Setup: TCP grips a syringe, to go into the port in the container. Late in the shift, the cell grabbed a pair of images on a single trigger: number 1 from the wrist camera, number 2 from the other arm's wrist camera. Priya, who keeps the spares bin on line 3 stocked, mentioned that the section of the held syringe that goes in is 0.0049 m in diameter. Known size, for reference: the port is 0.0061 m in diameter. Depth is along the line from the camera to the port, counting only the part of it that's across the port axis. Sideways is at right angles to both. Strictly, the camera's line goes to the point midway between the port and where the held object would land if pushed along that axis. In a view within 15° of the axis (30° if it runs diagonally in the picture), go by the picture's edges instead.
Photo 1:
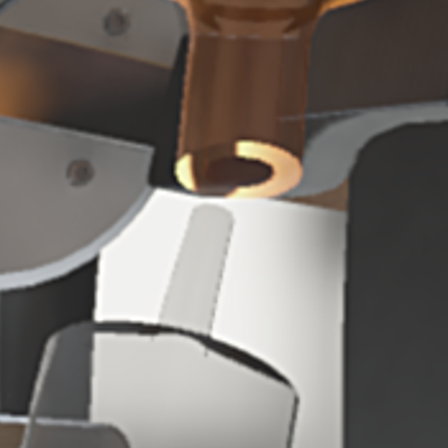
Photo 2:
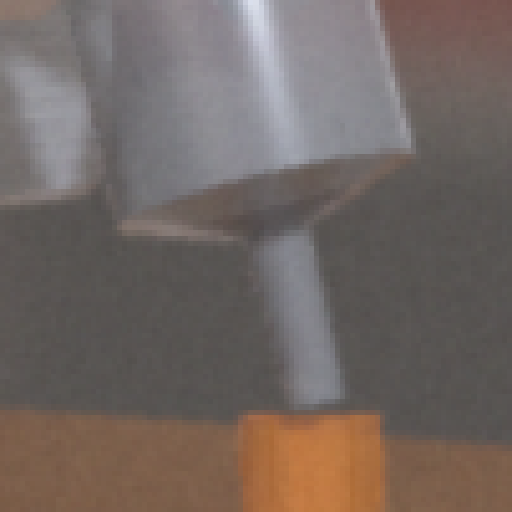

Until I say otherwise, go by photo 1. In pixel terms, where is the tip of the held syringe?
x=213, y=214
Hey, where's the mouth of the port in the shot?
x=239, y=172
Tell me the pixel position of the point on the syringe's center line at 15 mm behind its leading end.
x=173, y=374
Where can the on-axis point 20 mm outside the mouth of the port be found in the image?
x=233, y=408
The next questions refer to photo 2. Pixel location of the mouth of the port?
x=310, y=416
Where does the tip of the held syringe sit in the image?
x=317, y=403
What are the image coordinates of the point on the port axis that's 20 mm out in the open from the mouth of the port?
x=305, y=152
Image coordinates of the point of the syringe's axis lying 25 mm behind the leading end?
x=234, y=67
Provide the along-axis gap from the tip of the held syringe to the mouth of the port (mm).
1 mm
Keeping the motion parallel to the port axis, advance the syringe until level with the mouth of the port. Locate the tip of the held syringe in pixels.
x=317, y=418
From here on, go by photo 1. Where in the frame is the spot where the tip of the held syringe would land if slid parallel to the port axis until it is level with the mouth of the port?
x=214, y=203
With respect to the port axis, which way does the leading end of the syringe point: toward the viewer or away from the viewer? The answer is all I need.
Away
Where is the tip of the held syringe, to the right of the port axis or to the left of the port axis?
Left
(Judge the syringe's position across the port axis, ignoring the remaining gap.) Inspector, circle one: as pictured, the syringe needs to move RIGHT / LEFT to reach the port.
Right
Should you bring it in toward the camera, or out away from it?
In toward the camera
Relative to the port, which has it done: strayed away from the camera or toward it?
away
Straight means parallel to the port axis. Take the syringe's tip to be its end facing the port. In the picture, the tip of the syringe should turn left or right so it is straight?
left
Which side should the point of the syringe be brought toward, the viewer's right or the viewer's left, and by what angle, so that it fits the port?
The viewer's left, 11.6°
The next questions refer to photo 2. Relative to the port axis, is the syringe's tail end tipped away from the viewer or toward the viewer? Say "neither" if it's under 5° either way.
neither
